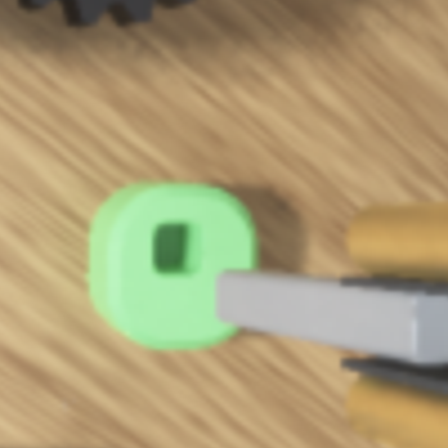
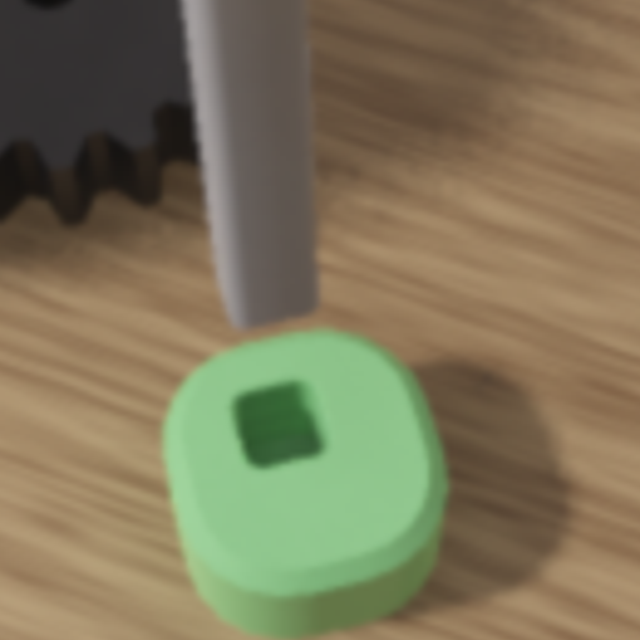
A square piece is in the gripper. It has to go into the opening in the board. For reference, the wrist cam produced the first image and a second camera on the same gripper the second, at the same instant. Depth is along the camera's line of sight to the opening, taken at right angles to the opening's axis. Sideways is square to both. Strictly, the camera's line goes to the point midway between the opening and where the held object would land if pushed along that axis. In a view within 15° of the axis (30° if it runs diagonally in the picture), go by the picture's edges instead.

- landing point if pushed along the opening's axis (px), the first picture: (170, 268)
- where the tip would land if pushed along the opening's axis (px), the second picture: (276, 454)
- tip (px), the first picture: (239, 296)
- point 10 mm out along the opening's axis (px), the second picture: (279, 375)

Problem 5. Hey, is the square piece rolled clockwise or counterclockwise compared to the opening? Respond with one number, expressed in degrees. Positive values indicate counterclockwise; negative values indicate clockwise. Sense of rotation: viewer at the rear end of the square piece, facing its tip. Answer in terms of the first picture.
0
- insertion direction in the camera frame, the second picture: [-0.05, 0.53, 0.85]
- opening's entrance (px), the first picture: (178, 248)
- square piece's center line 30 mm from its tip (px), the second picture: (247, 35)

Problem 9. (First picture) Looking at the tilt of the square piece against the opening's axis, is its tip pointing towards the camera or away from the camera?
away

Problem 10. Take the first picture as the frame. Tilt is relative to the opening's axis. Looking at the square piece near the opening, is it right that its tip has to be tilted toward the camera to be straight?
Yes
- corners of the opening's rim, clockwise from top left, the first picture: (154, 222), (204, 222), (202, 274), (152, 275)
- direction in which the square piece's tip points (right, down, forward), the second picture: [-0.02, 0.60, 0.80]
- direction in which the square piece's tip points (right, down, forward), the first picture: [-0.24, 0.00, 0.97]
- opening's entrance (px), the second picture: (281, 422)
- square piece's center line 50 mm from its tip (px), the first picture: (405, 320)
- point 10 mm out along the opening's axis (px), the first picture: (198, 255)

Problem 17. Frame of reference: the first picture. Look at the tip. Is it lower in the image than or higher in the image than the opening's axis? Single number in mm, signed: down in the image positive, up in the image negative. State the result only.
3.4

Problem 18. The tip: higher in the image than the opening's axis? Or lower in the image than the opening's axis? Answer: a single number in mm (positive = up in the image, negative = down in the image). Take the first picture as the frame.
-3.4
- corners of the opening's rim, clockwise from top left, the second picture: (228, 394), (313, 374), (335, 451), (248, 472)
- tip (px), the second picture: (268, 286)

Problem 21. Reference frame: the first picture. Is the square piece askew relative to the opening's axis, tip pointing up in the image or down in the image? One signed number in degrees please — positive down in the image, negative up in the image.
5

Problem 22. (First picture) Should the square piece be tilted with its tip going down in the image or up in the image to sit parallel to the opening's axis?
up
